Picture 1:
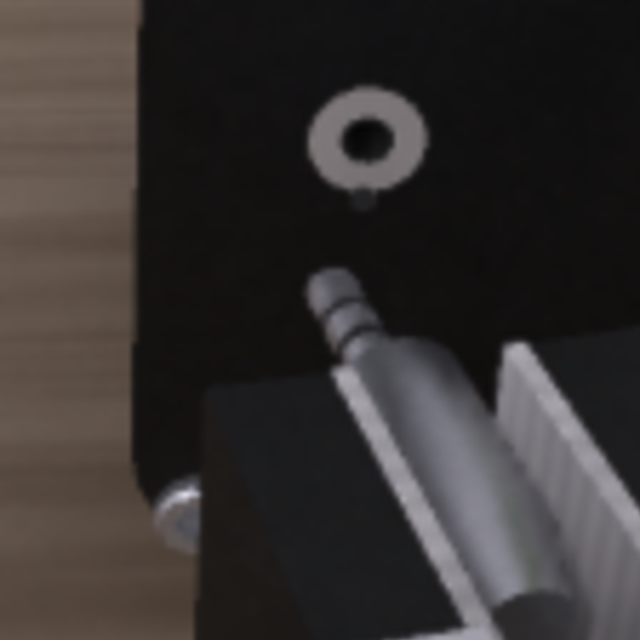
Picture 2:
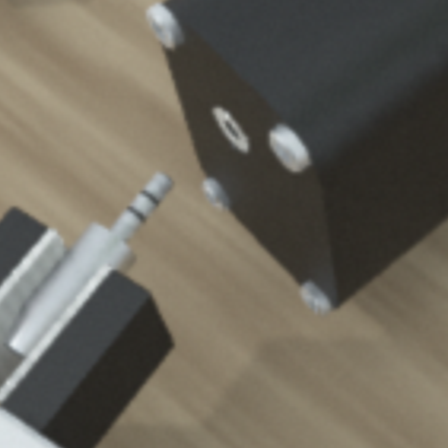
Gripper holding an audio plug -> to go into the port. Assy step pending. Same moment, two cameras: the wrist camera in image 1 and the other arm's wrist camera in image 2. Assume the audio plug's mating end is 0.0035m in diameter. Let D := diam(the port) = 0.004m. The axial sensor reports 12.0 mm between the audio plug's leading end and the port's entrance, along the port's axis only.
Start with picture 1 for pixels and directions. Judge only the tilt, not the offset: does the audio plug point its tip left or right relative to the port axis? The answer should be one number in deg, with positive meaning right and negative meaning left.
-14

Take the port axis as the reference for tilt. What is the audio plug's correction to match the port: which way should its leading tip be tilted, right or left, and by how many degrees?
Right, 14 degrees

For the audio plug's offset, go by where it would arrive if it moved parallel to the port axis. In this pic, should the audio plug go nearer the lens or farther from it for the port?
Nearer

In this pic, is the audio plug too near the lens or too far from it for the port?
Too far

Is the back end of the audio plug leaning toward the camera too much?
No

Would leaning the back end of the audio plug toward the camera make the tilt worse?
No
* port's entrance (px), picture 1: (367, 140)
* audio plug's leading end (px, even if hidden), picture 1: (328, 285)
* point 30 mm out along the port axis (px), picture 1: (395, 375)
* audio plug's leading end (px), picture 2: (166, 177)
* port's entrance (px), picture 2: (231, 129)
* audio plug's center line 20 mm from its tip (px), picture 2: (89, 271)
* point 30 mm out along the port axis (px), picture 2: (80, 243)
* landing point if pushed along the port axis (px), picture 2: (224, 134)
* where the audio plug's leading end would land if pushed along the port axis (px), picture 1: (322, 198)
